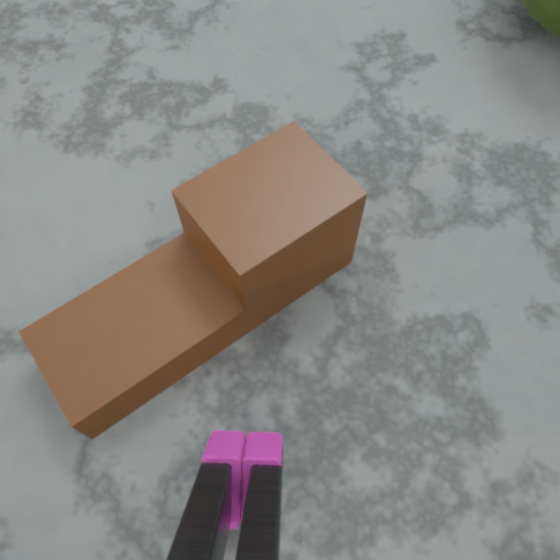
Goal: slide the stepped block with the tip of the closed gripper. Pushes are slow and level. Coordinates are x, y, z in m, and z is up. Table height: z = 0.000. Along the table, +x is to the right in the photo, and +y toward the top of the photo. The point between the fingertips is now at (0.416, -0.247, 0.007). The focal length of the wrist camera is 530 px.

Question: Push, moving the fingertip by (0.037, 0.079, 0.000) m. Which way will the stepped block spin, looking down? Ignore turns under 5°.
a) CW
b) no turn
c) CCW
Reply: c
